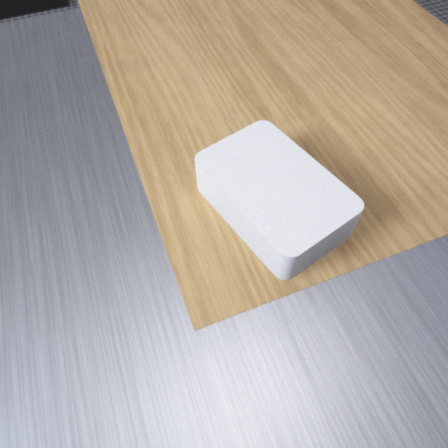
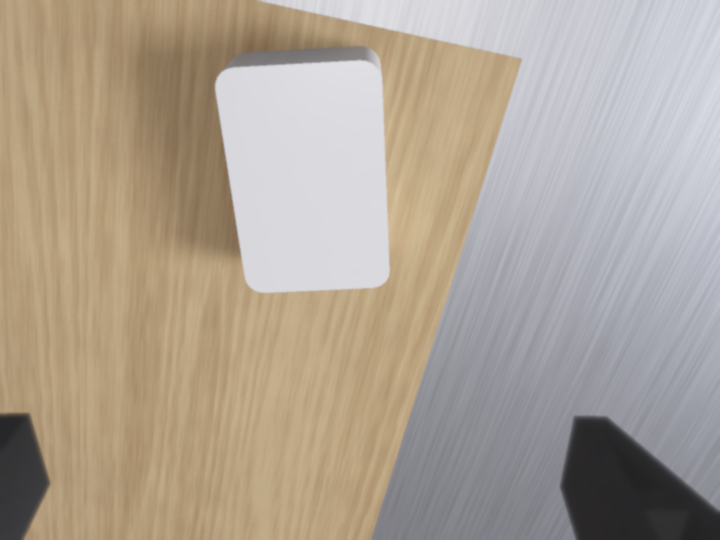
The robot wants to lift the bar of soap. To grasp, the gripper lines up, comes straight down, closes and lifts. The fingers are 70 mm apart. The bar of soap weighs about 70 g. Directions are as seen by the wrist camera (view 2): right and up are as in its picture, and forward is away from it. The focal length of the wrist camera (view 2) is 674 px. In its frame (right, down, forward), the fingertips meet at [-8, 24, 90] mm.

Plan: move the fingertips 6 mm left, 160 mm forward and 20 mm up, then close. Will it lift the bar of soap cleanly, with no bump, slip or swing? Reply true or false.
false
